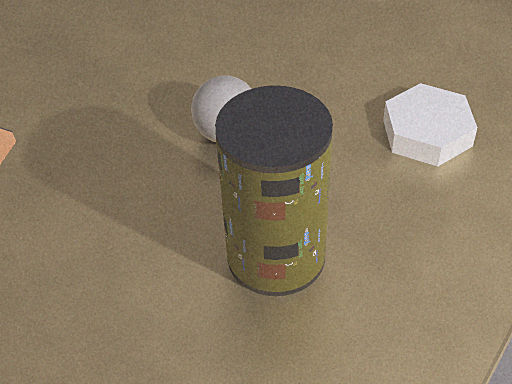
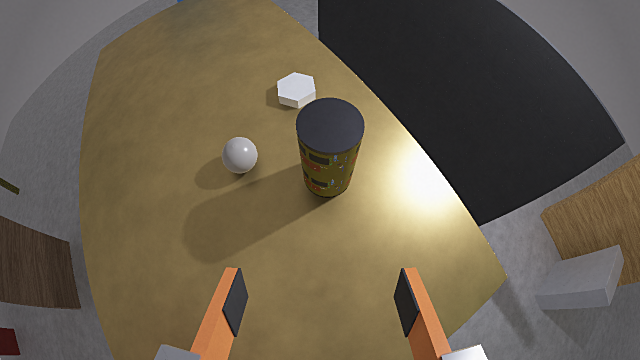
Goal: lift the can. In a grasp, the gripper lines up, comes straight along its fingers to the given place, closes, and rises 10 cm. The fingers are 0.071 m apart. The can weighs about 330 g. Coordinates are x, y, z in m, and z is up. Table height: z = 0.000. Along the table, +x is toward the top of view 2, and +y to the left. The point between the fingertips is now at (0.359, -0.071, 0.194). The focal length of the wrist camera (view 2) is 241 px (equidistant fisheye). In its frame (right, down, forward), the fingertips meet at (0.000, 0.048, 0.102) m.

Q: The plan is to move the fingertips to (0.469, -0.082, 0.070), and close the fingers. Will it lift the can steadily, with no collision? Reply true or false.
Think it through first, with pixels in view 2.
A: Open fingertips: (298, 176) and (364, 176)
Their height above the table: 0.070 m
Way in: clear.
The fingers overlap it by 0.010 m from their tips.
They meet a corner or a slope.
That's too steep for friction to hold.
Answer: false

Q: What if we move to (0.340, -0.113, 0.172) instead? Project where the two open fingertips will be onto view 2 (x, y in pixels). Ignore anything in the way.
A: (334, 318) and (453, 305)

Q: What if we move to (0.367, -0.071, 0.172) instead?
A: (257, 268) and (384, 268)

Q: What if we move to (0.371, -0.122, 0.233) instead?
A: (371, 250) and (530, 232)

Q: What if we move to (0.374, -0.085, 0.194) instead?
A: (275, 254) and (422, 251)

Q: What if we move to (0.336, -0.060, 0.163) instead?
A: (242, 318) and (363, 321)

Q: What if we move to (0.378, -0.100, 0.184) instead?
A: (309, 249) and (439, 243)

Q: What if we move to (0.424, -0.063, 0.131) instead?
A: (266, 196) and (357, 196)
